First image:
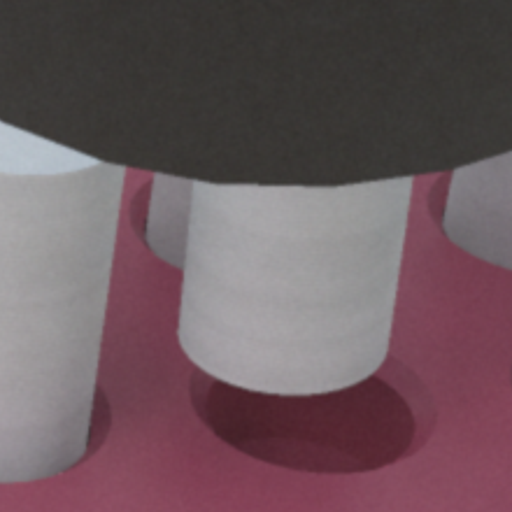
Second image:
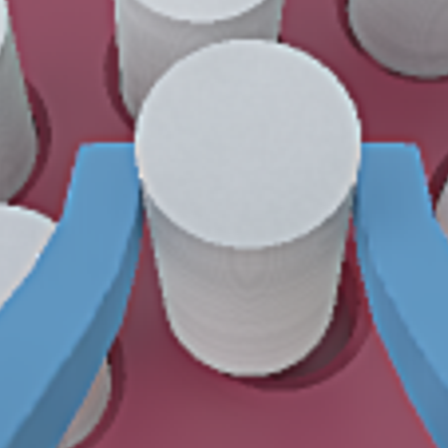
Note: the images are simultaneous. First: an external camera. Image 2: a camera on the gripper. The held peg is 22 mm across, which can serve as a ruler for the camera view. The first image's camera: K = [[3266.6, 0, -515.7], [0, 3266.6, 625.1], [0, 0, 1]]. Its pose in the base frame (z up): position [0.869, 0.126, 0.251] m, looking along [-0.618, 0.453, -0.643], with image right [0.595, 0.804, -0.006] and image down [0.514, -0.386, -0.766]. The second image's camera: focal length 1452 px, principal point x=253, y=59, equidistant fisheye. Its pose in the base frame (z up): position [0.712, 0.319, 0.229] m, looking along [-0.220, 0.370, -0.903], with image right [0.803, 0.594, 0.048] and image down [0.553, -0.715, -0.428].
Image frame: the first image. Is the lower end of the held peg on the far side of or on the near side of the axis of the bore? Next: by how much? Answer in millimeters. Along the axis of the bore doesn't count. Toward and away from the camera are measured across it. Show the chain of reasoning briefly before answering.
The first image: bottom at x=282, y=336, bore at x=312, y=400
The second image: bottom at x=249, y=293, bore at x=278, y=295
Let g be the gap along the axis, d the offset away from the first image's camera, and s the offset to the right in the first image
s ≈ -4.4 mm
In the first image it looks 6.1 mm out along the axis: 0.82 g + 0.57 d = 6.1
In the second image it looks -0.5 mm out along the axis: 0.28 g + 0.93 d + 0.22 s = -0.5
Solving: g = 9.0 mm, d = -2.2 mm
So: Near side, 2.2 mm
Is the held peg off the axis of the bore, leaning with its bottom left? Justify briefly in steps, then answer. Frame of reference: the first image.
Bottom at x=282, y=336
10 mm back along its center line: x=292, y=257
If it were straight, that would be at x=296, y=258
The difference has a component of 4.6 px left
At about 9.73 px/mm, that's 4.6 / 9.73 = 0.5 mm
Its top leans asin(0.5 / 10) = 3° that way, so its bottom points right
So: No
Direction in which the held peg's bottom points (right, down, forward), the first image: [0.05, 0.78, 0.62]
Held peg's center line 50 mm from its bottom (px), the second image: x=248, y=141
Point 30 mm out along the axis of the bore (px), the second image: x=295, y=224
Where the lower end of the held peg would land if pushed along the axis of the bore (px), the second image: x=246, y=311
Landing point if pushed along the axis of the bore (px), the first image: x=269, y=405
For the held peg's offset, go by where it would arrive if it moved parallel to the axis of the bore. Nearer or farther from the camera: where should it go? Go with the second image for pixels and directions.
farther
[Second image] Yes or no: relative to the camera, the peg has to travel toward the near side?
No
